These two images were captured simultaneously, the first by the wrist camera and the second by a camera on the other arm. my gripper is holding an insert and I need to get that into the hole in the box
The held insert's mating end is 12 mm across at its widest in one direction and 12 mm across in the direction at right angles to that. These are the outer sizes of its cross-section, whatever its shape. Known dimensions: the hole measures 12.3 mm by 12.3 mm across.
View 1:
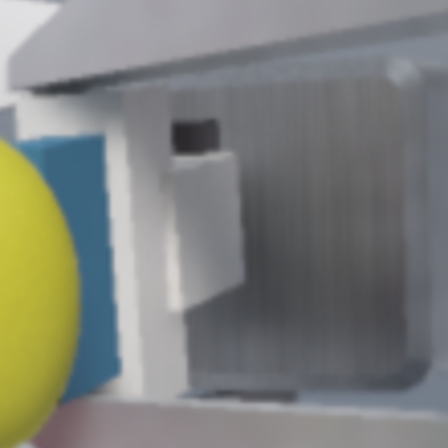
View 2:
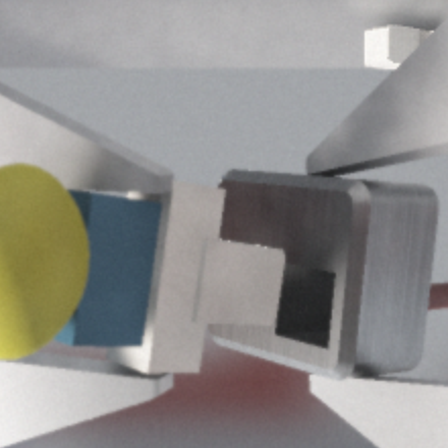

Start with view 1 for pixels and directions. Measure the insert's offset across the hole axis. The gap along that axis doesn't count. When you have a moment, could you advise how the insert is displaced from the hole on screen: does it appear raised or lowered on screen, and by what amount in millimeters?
Lowered, 3 mm
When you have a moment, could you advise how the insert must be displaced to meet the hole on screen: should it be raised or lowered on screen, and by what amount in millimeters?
Raised, 3 mm
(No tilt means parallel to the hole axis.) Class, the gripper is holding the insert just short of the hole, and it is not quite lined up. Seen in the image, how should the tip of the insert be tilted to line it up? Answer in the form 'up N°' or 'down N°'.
down 5°
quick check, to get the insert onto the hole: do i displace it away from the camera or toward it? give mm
away from the camera, 5 mm
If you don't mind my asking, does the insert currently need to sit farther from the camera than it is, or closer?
farther
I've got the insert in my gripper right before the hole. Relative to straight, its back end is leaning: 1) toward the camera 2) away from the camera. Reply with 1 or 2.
2
